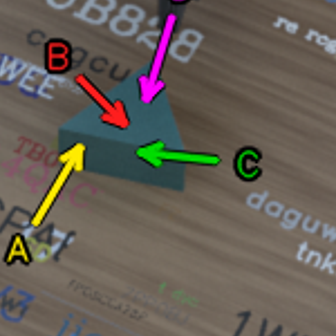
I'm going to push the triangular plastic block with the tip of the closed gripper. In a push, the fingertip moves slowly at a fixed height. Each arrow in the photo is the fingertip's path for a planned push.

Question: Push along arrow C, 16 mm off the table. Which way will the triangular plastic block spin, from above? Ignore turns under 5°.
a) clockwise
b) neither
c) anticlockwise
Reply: a
